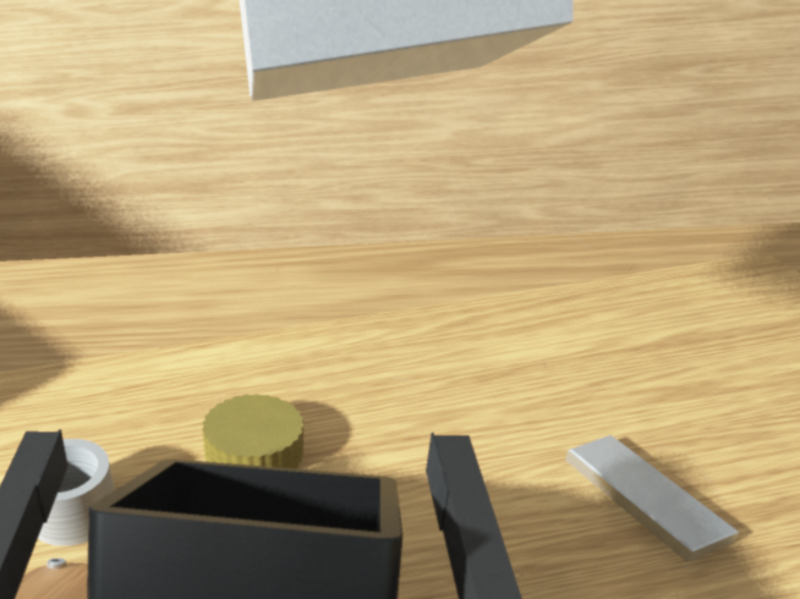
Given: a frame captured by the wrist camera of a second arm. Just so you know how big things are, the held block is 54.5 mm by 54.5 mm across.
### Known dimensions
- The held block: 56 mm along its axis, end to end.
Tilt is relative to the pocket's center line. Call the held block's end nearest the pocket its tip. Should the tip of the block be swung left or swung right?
It should be swung left.
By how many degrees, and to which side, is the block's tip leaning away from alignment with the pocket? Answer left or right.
9.1 degrees, right
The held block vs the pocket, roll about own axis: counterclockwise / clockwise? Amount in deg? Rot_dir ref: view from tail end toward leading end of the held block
counterclockwise, 9.0 degrees
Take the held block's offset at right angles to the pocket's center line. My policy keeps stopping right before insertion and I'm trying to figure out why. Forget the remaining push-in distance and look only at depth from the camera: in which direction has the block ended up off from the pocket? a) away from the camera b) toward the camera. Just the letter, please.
b
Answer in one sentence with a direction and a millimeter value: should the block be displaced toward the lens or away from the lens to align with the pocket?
It should be displaced 7.0 mm away from the lens.
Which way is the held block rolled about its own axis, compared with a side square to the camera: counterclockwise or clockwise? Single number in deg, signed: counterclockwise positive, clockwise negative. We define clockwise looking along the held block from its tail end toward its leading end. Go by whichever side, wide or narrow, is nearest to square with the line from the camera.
9.7
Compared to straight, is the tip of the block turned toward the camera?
No
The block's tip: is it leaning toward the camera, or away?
away
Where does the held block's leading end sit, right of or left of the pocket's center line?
right
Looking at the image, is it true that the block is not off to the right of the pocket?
No
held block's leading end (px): [384, 69]
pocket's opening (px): [260, 491]
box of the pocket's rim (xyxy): [108, 461, 380, 532]
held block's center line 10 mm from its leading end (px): [380, 15]
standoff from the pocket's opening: 91.4 mm
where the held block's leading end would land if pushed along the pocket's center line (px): [352, 504]
